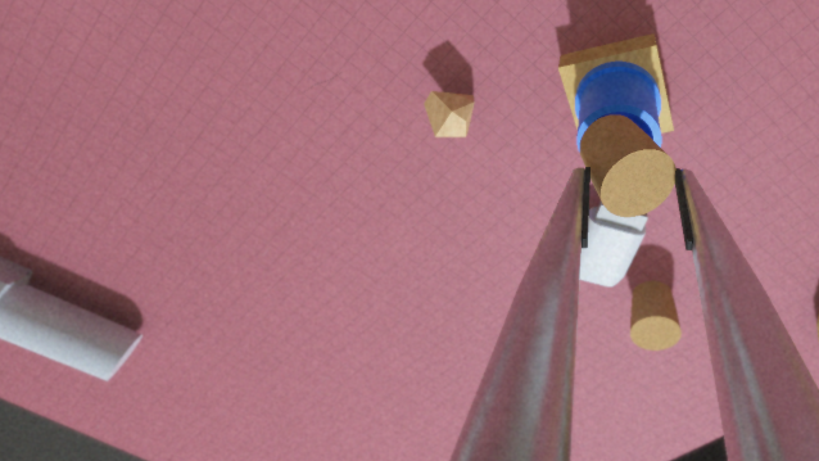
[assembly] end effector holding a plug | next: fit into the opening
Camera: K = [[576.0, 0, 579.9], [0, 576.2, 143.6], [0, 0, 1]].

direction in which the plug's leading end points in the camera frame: [-0.33, -0.51, 0.79]
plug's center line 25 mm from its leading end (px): (638, 182)
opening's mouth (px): (619, 141)
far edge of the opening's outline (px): (619, 169)

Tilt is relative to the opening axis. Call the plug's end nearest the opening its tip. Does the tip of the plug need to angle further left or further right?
Further right
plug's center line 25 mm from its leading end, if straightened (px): (609, 185)
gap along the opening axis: 8 mm

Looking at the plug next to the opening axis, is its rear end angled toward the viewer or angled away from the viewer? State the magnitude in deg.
away, 1.5 degrees
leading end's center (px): (608, 142)
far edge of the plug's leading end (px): (609, 167)
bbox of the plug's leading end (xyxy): [579, 114, 637, 168]
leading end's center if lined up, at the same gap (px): (619, 153)

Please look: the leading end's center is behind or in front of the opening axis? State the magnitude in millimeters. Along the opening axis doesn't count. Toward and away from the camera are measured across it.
in front, 5 mm
